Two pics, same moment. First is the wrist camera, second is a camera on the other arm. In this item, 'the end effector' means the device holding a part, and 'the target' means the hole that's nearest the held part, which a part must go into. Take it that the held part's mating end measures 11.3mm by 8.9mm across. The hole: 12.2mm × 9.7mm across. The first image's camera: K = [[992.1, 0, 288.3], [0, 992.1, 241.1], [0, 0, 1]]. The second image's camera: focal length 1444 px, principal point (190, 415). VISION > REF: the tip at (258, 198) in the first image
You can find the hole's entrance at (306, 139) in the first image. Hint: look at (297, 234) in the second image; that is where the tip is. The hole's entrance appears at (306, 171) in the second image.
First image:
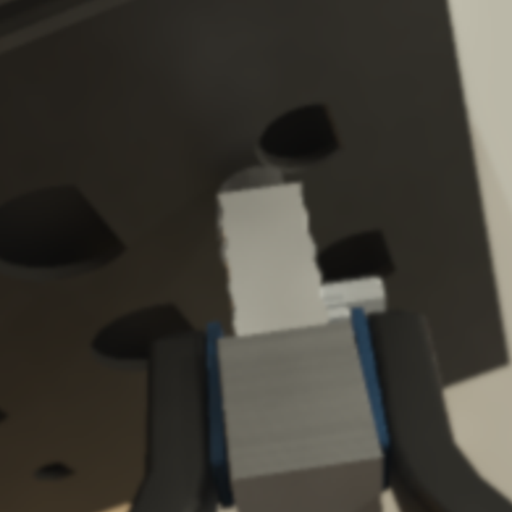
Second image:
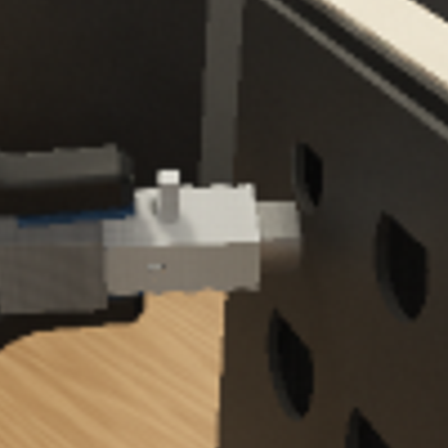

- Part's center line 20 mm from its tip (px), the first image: (277, 310)
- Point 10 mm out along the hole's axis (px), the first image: (328, 201)
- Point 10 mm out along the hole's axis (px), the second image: (247, 177)
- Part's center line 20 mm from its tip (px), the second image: (171, 240)
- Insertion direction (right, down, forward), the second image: [0.95, -0.13, 0.29]
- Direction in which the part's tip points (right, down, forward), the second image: [1.00, -0.05, 0.04]
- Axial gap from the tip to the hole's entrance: 2.6 mm
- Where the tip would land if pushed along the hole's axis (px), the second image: (313, 233)
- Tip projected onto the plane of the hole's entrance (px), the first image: (253, 183)
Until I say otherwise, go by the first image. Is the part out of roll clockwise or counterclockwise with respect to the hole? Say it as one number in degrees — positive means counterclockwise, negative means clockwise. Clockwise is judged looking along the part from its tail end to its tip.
-13.9
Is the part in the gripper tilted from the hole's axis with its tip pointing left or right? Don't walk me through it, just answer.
Right
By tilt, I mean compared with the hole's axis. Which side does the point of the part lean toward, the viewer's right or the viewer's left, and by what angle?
The viewer's right, 4.7°
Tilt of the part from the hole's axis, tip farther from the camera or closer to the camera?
Farther
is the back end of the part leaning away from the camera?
no
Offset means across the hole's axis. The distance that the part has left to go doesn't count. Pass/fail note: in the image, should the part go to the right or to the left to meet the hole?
To the right
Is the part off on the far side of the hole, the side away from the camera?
Yes
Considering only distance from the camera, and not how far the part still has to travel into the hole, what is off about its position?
It is too far from the camera
